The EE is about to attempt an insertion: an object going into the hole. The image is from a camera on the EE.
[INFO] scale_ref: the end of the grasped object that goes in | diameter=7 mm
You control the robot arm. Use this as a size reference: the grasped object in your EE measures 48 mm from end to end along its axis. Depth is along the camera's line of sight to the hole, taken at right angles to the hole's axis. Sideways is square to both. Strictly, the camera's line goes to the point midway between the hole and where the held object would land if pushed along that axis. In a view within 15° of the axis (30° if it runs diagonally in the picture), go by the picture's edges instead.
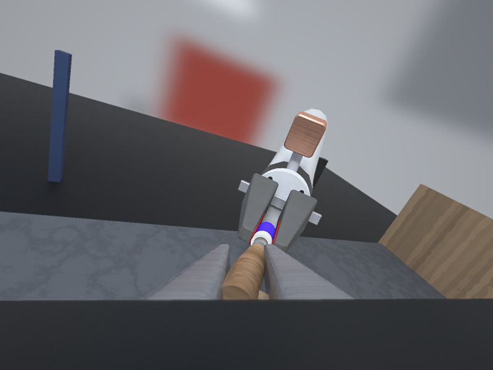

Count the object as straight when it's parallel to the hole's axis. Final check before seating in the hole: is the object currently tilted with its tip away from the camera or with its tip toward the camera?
It is tilted with its tip 3° away from the camera.
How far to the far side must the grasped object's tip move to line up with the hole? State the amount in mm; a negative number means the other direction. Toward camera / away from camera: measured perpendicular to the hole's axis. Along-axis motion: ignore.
3.2
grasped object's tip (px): x=258, y=247
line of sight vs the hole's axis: 24°
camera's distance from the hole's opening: 12.9 cm
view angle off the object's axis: 22°
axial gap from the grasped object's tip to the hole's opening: 11.3 mm
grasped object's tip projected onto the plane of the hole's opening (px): x=262, y=238
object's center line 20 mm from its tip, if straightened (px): x=250, y=267
